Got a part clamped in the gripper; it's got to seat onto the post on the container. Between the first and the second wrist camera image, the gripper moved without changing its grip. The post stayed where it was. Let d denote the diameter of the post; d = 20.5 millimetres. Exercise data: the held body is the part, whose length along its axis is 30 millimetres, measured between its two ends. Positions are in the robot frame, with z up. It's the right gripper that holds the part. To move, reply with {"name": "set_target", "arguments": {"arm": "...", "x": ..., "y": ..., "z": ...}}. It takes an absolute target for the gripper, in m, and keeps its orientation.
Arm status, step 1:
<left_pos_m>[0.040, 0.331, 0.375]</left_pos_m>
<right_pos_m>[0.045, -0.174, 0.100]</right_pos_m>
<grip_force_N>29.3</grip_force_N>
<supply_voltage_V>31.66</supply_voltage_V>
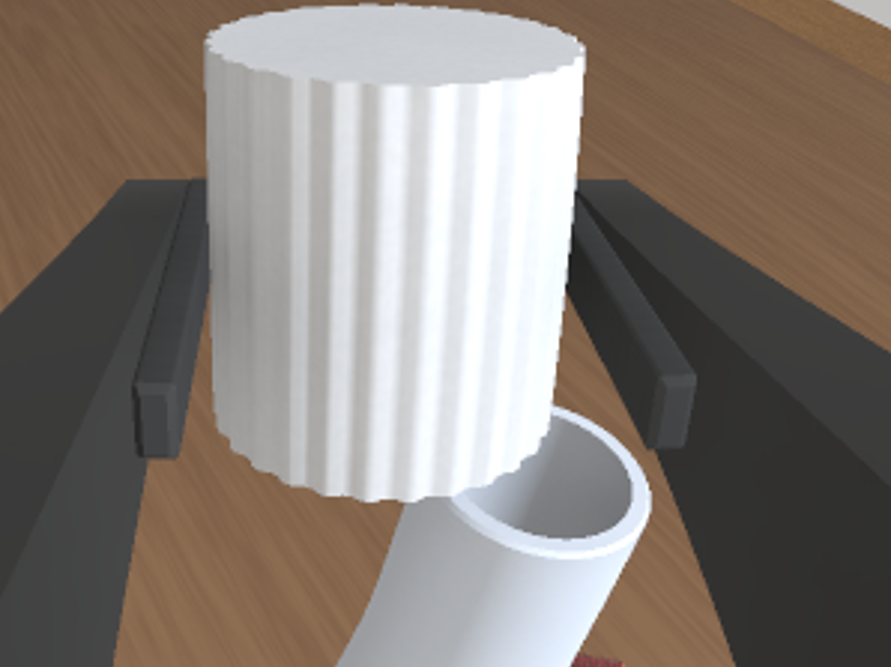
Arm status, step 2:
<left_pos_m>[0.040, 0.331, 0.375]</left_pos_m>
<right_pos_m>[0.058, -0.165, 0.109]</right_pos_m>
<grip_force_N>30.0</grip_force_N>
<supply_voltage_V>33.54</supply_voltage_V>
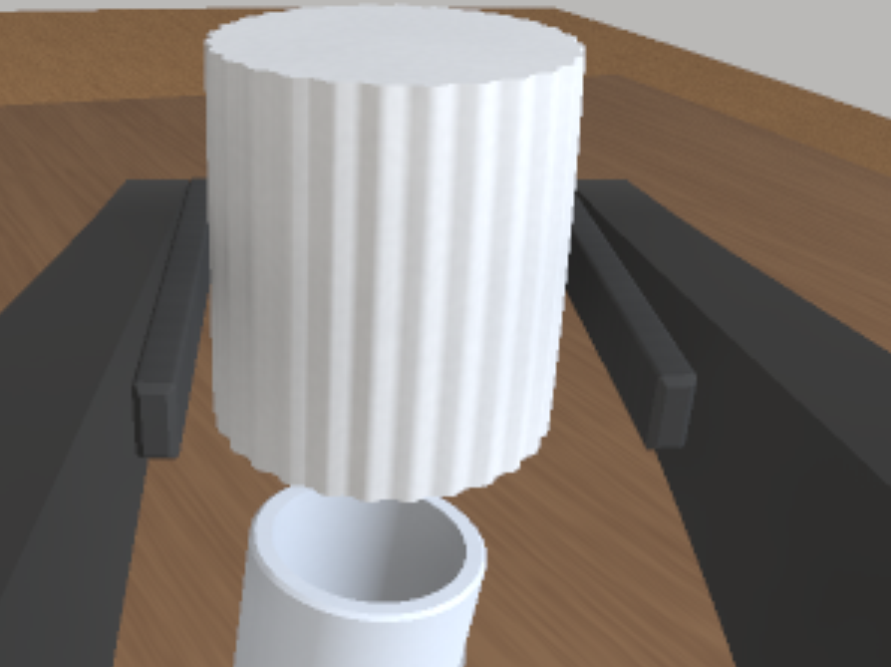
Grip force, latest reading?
30.0 N
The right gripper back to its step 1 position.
{"name": "set_target", "arguments": {"arm": "right", "x": 0.045, "y": -0.174, "z": 0.100}}
